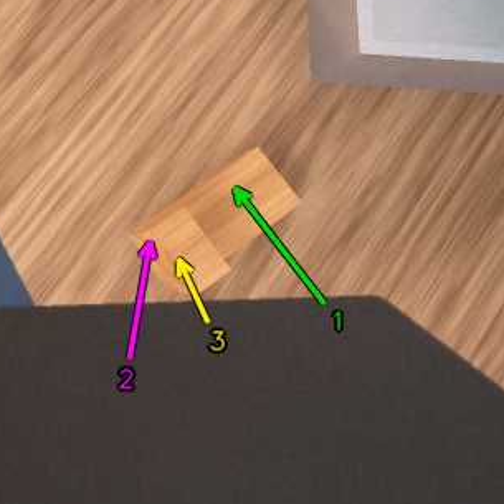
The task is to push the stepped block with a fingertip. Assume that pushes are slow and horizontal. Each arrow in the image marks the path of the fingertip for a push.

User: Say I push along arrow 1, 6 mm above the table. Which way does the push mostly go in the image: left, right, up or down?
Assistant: up

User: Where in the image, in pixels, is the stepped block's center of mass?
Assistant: (206, 226)

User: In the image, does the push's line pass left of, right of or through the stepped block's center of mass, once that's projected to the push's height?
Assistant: Right of it

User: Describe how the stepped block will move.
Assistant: It slides, and turns counterclockwise by about 30° (seen from above).
